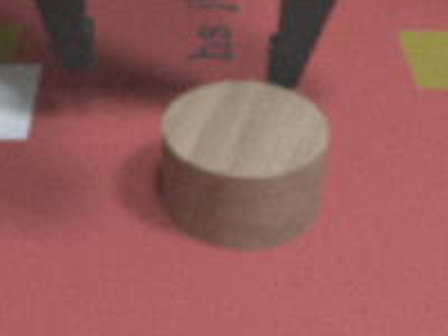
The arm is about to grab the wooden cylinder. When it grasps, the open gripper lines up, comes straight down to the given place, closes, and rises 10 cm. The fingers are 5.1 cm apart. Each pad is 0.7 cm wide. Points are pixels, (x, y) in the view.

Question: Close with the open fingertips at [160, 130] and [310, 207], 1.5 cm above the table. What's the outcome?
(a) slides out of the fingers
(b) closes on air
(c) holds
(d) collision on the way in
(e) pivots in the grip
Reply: c
